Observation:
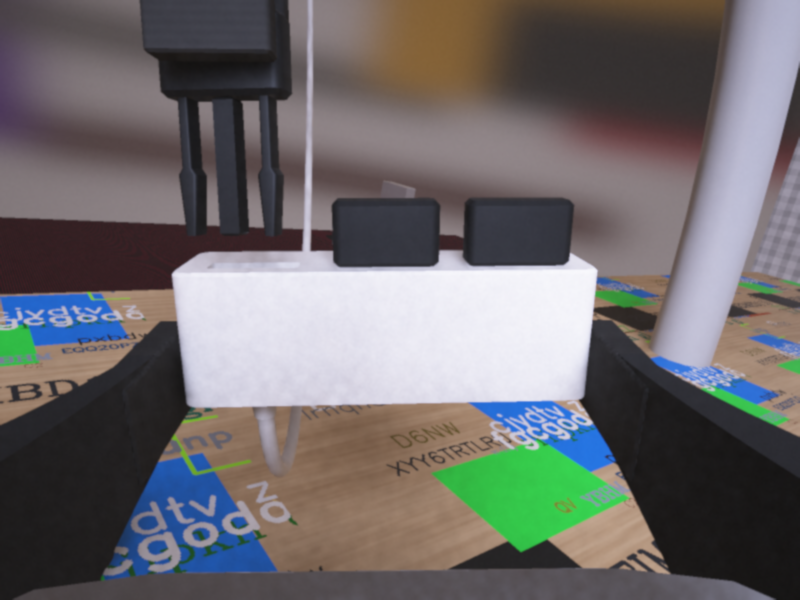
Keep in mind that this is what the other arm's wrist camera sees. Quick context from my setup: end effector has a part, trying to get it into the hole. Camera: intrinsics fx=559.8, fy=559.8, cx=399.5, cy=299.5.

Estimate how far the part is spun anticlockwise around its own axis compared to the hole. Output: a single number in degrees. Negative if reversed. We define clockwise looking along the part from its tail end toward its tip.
-9
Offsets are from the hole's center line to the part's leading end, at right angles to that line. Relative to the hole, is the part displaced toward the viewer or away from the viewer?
Toward the viewer
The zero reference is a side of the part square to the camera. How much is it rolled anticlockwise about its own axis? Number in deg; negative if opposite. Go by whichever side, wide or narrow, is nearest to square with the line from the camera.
-23
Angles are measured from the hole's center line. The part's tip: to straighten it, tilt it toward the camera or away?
Away, by 6°.
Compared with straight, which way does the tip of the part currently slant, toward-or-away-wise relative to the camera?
Toward the camera
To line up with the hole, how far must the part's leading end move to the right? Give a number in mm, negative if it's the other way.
3
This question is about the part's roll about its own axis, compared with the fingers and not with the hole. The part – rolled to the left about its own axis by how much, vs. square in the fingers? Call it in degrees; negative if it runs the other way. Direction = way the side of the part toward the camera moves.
9
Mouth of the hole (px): (254, 265)
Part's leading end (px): (235, 235)
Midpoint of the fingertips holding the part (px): (225, 68)
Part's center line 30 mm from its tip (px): (225, 68)
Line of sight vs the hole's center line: 78°
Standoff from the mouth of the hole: 9 mm
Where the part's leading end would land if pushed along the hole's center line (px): (238, 280)
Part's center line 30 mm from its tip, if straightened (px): (221, 64)
